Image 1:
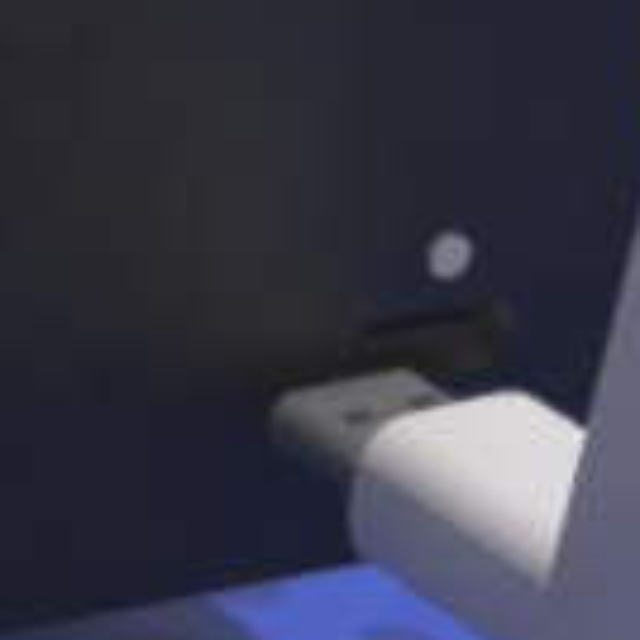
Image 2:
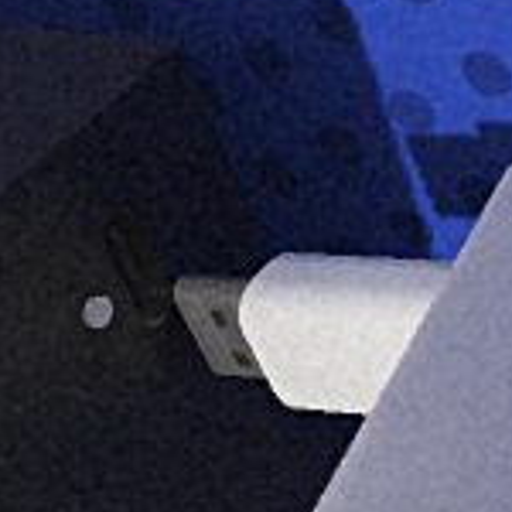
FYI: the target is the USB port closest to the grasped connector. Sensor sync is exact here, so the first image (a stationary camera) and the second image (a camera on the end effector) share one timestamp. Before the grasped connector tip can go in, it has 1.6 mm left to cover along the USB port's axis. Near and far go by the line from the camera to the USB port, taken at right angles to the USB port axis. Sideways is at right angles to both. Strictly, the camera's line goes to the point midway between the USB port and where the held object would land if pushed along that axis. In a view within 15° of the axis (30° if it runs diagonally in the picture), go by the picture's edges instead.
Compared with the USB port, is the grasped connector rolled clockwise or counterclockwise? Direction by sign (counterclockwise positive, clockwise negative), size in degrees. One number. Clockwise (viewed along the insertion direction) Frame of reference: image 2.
0.0
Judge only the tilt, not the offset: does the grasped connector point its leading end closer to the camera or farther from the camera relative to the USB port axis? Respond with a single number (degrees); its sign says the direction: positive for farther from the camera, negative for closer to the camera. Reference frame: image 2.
3.5
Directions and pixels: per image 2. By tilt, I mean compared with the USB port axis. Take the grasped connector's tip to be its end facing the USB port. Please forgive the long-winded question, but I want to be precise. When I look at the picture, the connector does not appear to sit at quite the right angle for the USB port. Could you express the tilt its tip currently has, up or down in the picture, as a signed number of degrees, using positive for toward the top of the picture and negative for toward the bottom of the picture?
-3.2°
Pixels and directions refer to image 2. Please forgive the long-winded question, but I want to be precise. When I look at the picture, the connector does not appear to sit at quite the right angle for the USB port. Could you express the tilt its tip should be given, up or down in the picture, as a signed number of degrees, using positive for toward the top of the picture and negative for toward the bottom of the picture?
+3.2°
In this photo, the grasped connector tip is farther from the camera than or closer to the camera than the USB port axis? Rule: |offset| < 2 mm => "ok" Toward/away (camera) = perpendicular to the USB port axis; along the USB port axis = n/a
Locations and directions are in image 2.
Farther
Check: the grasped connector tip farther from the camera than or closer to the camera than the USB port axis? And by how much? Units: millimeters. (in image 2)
5.2 mm farther
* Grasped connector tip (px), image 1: (338, 404)
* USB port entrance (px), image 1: (431, 343)
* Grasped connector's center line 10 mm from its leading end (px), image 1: (484, 500)
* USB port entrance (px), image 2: (139, 268)
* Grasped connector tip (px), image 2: (202, 324)
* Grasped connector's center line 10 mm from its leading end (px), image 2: (322, 333)
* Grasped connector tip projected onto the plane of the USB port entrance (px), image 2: (183, 321)
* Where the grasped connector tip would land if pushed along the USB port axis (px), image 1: (318, 389)
